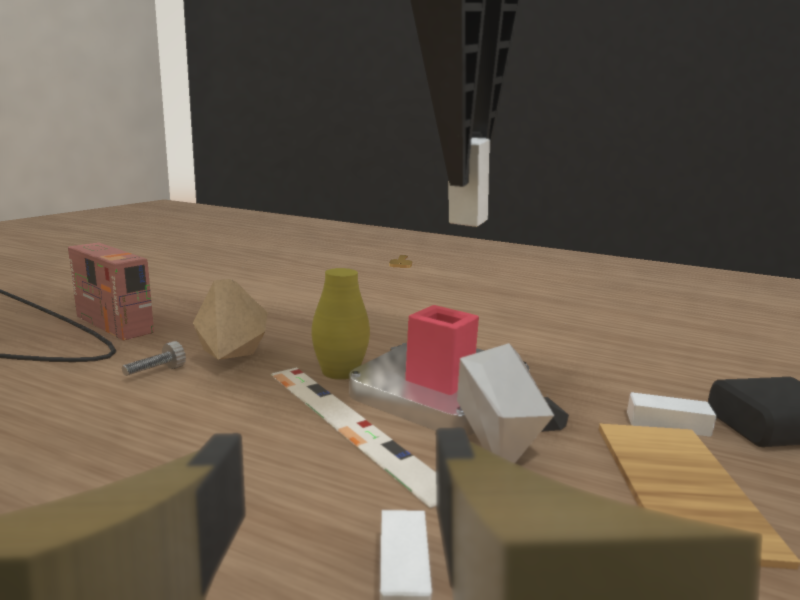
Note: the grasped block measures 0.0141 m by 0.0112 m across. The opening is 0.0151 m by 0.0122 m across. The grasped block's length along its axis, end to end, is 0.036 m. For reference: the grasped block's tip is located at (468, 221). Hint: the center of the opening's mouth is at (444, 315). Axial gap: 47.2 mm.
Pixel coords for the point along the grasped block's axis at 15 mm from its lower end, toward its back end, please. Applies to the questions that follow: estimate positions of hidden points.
(468, 189)

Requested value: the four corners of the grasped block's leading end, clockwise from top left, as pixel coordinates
(450, 223), (460, 217), (485, 220), (476, 226)

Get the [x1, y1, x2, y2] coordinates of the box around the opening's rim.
[424, 309, 463, 322]

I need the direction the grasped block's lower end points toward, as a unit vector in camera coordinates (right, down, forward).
[0.04, 0.90, 0.43]

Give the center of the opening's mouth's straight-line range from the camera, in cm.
28.6 cm

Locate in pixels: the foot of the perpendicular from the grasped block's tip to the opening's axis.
(450, 219)

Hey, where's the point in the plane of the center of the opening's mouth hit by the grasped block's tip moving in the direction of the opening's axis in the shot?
(460, 320)

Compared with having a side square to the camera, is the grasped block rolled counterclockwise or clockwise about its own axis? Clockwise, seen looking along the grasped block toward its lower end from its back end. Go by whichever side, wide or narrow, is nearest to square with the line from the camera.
Clockwise

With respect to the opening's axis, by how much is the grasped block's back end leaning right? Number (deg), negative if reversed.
-3.9

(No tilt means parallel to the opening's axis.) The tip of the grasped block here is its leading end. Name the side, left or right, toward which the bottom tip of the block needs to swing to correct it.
left

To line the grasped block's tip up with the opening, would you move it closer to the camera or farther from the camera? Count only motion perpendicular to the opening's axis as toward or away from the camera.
Farther

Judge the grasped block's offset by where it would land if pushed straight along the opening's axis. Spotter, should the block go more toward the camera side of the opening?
No

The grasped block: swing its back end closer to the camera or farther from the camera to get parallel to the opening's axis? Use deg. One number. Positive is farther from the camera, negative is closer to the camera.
8.3

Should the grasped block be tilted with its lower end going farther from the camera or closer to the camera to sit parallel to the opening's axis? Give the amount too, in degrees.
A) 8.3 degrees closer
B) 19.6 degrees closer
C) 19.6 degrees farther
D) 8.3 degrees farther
A

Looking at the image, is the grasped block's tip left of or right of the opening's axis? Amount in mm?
Right, 8.1 mm

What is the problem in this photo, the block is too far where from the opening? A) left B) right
B

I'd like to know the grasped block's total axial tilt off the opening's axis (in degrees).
9.1 degrees
